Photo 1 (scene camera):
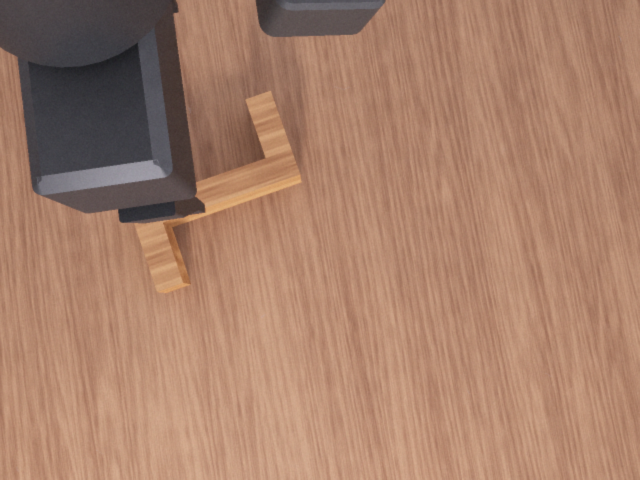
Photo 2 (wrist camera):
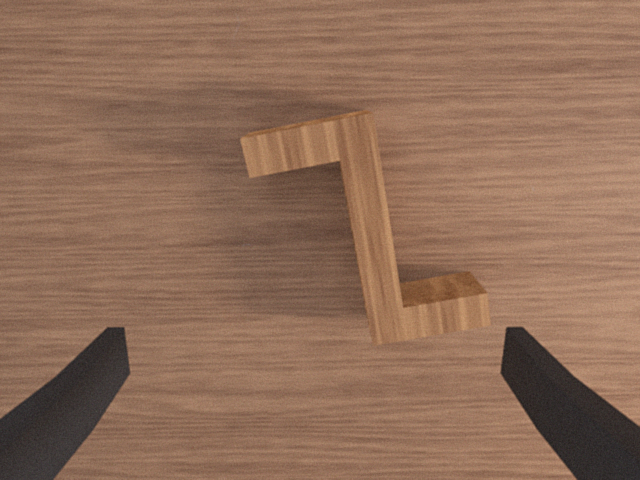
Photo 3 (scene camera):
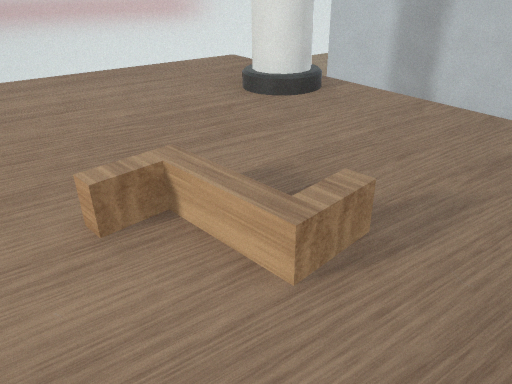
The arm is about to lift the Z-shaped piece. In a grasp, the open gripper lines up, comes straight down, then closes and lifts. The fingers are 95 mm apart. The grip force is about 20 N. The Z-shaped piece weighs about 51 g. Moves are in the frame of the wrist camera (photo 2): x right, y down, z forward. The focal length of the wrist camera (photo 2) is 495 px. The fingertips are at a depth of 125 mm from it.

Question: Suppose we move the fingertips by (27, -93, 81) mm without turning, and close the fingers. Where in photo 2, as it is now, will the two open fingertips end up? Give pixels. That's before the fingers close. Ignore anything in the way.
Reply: (268, 84) and (496, 85)

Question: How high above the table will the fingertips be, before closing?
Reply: 19 mm

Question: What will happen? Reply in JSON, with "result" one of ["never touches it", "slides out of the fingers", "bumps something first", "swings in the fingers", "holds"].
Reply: {"result": "never touches it"}

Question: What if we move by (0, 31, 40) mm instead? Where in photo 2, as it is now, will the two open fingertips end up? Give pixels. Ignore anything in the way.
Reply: (174, 417) and (458, 417)

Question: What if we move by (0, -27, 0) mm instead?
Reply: (127, 244) and (502, 245)

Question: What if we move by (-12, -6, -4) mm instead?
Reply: (73, 330) and (461, 330)
